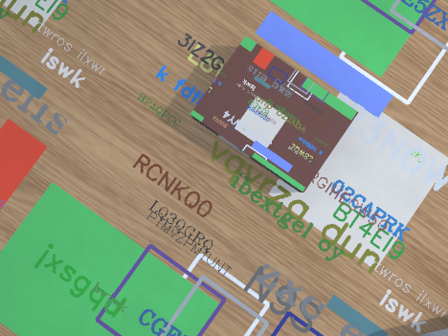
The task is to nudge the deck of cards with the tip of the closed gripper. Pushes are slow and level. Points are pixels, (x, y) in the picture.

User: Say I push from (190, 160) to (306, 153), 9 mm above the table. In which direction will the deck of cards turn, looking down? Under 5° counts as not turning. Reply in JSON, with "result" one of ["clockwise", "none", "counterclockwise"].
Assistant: {"result": "counterclockwise"}
